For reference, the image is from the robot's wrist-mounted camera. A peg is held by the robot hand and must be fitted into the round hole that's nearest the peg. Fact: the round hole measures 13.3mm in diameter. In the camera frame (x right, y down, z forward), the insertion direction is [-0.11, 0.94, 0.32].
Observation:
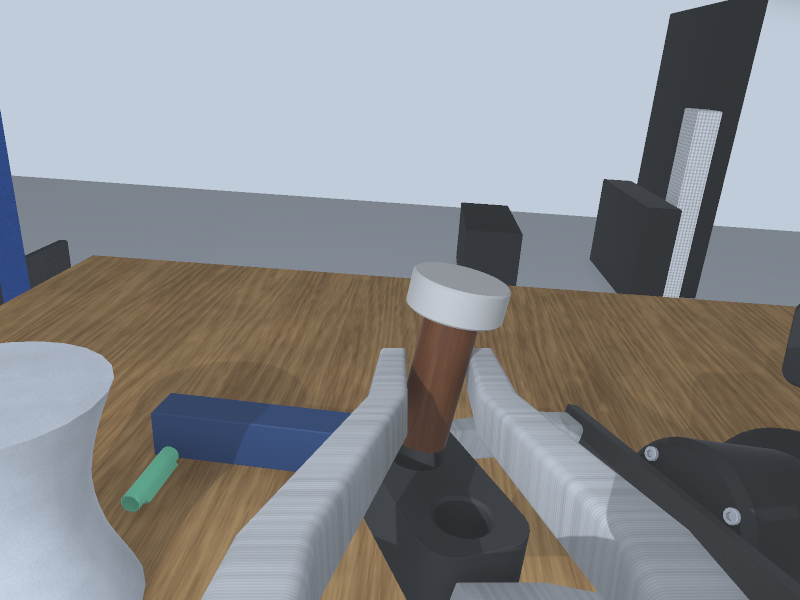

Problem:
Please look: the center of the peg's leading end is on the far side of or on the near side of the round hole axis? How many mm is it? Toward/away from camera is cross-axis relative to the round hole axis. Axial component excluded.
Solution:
near side, 7.6 mm
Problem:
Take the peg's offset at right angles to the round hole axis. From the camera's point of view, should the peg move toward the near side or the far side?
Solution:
Toward the far side.
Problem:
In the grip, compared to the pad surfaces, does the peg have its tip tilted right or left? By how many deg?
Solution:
left, 12°
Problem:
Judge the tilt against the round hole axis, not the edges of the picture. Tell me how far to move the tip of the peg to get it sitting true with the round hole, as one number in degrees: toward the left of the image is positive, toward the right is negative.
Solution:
-6°
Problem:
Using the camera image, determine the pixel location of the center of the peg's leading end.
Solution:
(420,437)
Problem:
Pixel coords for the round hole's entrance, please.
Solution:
(416,453)
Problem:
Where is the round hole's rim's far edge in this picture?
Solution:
(418,440)
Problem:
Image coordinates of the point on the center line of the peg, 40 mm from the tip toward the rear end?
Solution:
(460,286)
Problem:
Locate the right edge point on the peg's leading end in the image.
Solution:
(446,443)
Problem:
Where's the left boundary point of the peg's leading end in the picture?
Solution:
(395,431)
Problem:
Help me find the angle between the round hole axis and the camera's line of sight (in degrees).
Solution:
57°
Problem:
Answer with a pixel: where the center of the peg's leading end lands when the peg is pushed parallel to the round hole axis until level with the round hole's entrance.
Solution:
(416,470)
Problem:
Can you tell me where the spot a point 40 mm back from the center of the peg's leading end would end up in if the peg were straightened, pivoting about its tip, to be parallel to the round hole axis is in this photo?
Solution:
(441,283)
